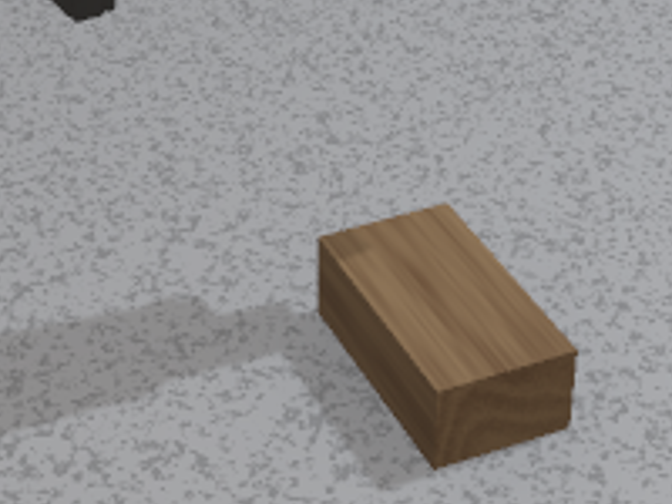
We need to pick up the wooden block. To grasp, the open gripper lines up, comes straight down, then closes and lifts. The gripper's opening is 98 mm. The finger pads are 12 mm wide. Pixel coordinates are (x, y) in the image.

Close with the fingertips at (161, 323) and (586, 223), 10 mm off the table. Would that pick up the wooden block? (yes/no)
yes
